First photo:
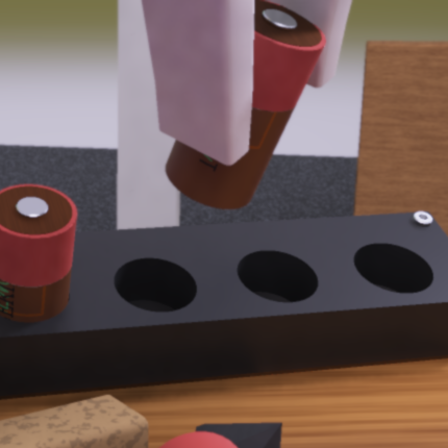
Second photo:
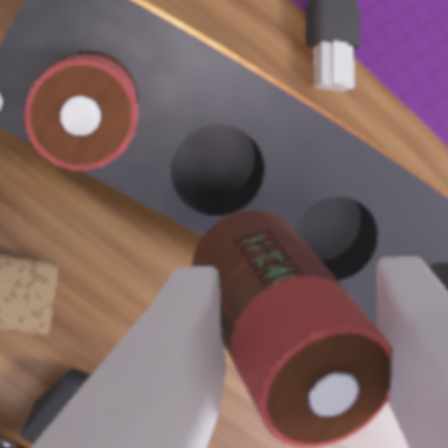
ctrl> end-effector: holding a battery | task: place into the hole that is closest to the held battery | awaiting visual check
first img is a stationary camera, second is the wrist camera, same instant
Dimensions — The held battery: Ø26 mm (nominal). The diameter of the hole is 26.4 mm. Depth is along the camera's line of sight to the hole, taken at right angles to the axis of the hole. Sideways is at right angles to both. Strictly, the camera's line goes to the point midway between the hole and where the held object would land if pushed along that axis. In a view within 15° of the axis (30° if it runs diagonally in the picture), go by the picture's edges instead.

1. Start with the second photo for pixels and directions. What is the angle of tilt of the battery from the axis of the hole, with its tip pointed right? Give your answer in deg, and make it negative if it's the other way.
-5
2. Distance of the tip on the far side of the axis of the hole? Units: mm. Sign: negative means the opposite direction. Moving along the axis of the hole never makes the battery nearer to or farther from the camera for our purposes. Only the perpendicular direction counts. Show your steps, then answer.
The second photo: tip at (246, 262), hole at (218, 170)
The first photo: tip at (208, 182), hole at (155, 284)
Let g be the gap along the axis, d the offset away from the second photo's camera, and s the offset to the right in the second photo
s ≈ -3.4 mm
In the second photo it looks 21.4 mm out along the axis: 0.25 g + 0.97 d + 0.03 s = 21.4
In the first photo it looks 30.9 mm out along the axis: 0.77 g - 0.14 d + 0.62 s = 30.9
Solving: g = 44.8 mm, d = 10.6 mm
Answer: 10.6
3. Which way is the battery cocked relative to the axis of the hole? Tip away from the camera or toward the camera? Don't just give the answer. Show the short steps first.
Tip at (246, 262)
50 mm back along its center line: (331, 391)
If it were straight, that would be at (291, 365)
The difference has a component of 44.1 px away from the camera
At about 5.01 px/mm, that's 44.1 / 5.01 = 8.8 mm
Its tail end leans asin(8.8 / 50) = 10° that way, so its tip points toward the camera
Answer: toward
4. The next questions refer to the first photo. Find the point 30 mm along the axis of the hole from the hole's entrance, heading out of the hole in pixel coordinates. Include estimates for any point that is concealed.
(168, 207)
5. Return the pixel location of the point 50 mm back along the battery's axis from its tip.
(278, 22)
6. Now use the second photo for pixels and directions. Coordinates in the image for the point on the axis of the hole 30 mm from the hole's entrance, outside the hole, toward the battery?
(232, 198)
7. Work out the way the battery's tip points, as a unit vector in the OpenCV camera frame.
[-0.28, -0.49, 0.82]
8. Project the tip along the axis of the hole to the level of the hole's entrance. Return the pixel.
(223, 209)
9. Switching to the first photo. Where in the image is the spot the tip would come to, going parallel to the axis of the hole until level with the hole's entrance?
(184, 301)
